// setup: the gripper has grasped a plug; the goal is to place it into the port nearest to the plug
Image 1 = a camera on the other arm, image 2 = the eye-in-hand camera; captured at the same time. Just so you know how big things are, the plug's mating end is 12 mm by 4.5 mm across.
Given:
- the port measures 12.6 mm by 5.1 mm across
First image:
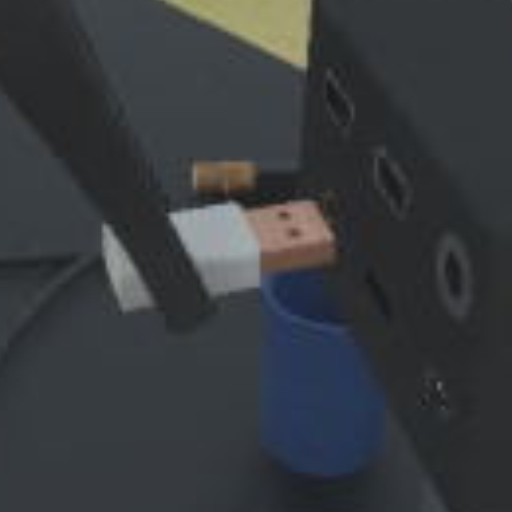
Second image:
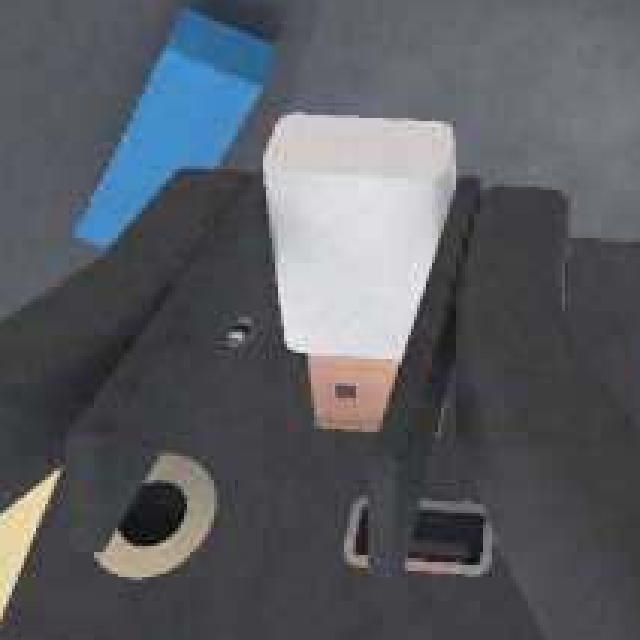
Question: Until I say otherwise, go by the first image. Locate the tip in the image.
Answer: (324, 230)
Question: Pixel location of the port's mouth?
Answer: (390, 182)
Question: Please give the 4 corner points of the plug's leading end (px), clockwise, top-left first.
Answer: (312, 198), (335, 238), (336, 262), (312, 222)
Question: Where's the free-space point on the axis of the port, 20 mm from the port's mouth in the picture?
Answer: (269, 193)
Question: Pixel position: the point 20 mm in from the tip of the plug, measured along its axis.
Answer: (200, 252)
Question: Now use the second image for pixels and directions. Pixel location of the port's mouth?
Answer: (420, 534)
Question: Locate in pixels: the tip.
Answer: (381, 413)
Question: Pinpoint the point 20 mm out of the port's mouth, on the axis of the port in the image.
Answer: (409, 417)
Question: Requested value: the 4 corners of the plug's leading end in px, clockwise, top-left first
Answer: (325, 389), (446, 397), (439, 438), (315, 429)
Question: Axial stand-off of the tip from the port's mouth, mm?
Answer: 12.0 mm
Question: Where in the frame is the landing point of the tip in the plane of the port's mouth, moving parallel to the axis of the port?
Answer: (389, 481)
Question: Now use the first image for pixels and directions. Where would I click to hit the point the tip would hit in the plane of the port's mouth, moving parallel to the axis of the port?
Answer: (396, 222)
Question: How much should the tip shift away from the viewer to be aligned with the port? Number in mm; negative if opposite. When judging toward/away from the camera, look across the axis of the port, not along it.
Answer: 0.5
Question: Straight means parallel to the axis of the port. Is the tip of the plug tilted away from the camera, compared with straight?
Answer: No
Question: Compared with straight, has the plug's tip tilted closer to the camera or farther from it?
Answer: Closer to the camera.
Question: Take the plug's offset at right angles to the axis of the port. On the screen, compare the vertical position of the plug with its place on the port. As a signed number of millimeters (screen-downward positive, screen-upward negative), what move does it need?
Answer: -6.5 mm
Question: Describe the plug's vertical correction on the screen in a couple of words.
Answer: Move it up
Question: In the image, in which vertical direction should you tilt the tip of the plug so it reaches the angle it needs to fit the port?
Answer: Down
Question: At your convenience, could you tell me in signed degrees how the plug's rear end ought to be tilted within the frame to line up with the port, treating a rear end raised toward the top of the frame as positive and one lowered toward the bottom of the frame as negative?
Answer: +4°
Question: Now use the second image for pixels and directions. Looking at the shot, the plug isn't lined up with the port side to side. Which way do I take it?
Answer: Right
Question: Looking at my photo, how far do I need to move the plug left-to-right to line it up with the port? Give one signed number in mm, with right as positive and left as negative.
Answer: +2.5 mm
